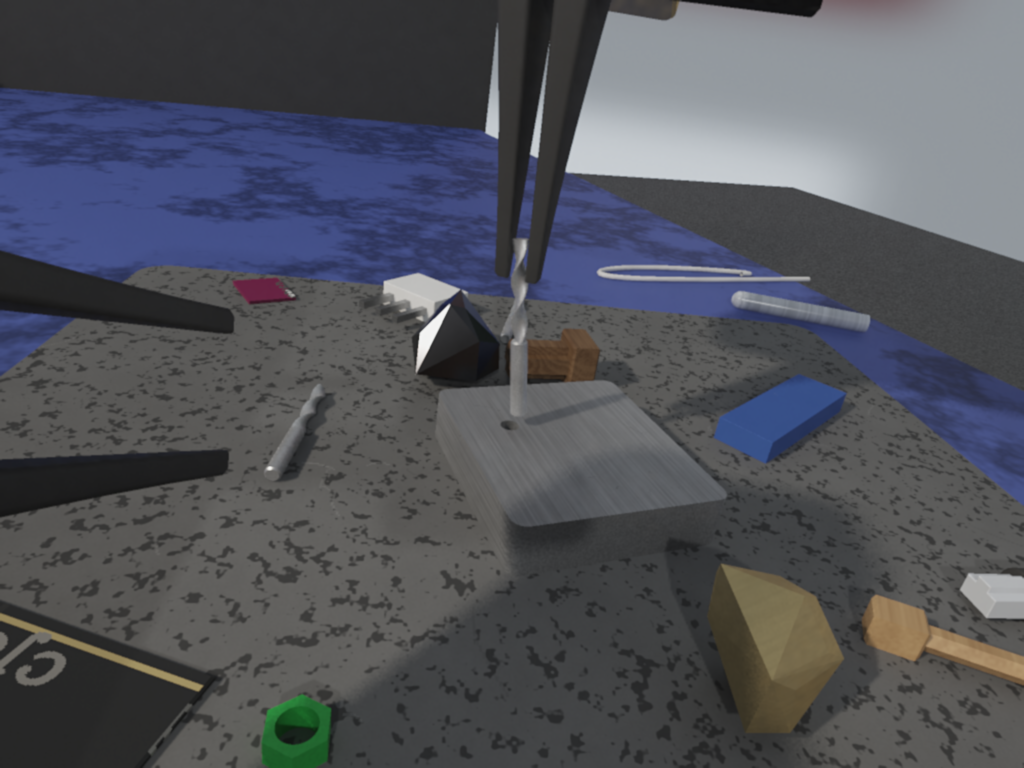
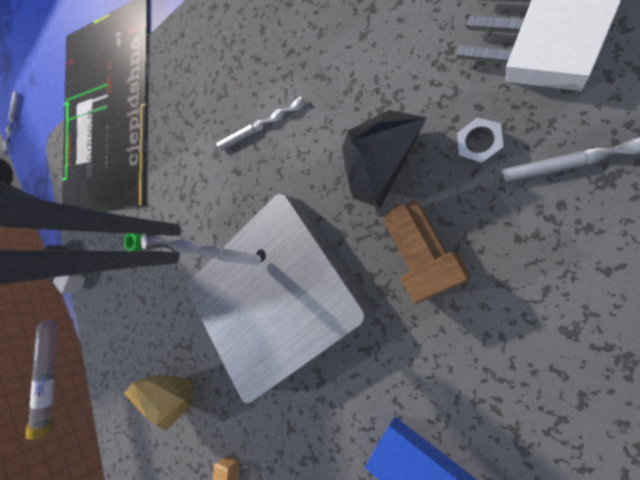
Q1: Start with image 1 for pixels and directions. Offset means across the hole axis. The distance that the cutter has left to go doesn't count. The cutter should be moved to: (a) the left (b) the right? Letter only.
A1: a
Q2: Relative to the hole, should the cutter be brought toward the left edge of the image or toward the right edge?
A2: It should be brought toward the left edge.
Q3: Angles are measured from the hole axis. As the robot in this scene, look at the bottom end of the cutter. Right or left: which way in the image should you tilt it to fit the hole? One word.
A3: left
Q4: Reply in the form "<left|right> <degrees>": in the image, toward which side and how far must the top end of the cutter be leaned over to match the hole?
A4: right 7.3
